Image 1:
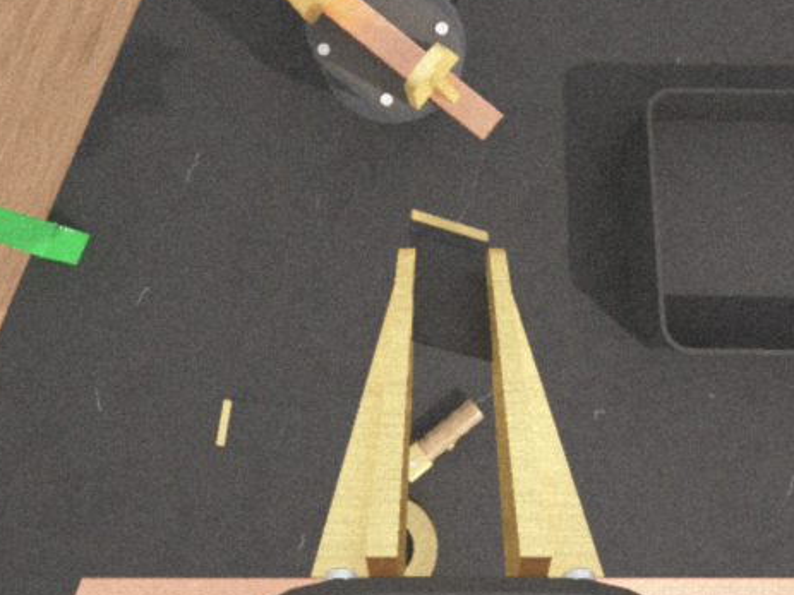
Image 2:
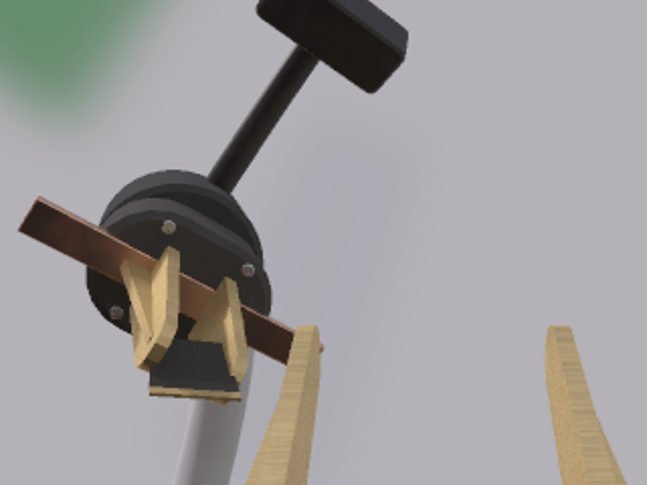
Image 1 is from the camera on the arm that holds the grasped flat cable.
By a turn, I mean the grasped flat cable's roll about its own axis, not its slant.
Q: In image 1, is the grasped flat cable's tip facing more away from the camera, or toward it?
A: away

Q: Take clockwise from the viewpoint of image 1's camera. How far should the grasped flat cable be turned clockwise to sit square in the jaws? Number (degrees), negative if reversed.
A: -21.9

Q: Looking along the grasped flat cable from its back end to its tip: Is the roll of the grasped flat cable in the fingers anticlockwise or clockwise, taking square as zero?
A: clockwise
